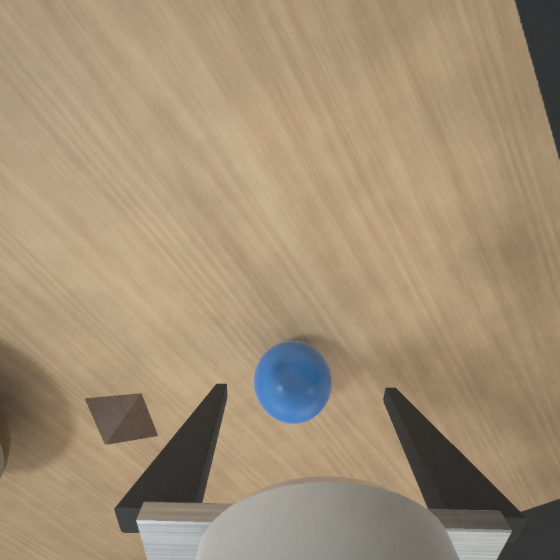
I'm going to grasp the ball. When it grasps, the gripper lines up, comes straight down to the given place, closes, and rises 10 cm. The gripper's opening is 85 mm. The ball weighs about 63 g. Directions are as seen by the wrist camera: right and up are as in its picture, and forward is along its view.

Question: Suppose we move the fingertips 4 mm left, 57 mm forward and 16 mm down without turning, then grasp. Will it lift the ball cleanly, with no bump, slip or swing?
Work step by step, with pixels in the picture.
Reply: Open fingertips: (235, 381) and (349, 384)
Their height above the table: 33 mm
Way in: clear.
The fingers overlap it by 26 mm from their tips.
Width at the pads: 57 mm
Once gripped, the pads press on it about 10° from head-on.
Weight: about 63 g
Center of mass: (292, 380), 1 mm horizontally from the middle of where it's gripped
The pads can hold that.
Answer: Yes
